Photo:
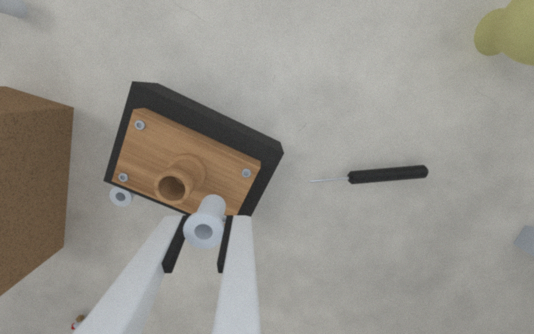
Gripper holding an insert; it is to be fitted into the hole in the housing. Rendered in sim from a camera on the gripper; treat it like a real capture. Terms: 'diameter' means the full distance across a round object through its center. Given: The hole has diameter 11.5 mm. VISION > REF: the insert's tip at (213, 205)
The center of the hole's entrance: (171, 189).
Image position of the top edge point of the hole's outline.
(169, 176)
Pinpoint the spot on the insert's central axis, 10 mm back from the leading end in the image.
(209, 217)
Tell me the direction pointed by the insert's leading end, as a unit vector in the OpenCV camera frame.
[-0.02, -0.32, 0.95]
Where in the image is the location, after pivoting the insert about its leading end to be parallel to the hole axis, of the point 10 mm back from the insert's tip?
(208, 217)
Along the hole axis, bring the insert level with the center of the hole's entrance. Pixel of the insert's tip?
(214, 203)
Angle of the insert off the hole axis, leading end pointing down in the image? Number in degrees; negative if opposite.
-0.5
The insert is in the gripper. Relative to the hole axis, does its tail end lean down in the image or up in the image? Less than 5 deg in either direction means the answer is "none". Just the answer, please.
none
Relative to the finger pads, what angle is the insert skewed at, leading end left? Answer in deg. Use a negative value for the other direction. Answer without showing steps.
1.3
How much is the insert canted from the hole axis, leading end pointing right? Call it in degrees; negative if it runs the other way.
-1.3
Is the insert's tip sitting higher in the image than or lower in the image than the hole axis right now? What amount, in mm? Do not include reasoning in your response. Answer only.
7 mm lower
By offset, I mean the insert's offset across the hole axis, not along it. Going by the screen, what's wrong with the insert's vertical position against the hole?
It's low
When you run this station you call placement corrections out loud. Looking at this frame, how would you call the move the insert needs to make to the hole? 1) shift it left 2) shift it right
1
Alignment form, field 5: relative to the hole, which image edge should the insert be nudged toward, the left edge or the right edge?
Left edge
